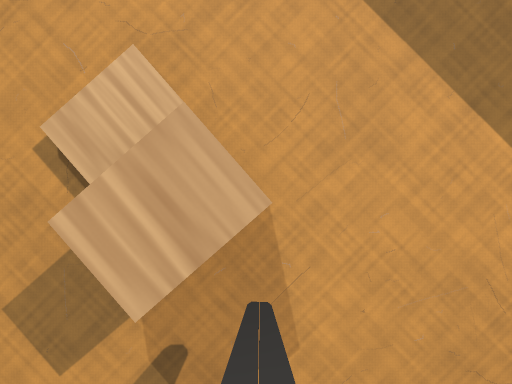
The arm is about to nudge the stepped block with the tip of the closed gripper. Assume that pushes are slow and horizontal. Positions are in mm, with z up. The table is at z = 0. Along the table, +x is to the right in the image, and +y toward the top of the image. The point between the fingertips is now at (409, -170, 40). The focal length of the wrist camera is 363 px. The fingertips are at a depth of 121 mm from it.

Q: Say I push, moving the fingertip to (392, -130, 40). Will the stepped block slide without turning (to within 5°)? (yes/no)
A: no

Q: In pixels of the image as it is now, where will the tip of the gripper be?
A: (209, 188)

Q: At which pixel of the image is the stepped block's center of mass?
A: (170, 190)

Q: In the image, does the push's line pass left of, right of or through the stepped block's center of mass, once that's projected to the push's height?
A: Right of it

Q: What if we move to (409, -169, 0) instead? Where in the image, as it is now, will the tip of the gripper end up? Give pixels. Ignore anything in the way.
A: (259, 276)

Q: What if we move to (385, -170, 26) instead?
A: (196, 294)

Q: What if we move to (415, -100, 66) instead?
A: (282, 70)

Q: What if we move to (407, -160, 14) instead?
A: (256, 260)
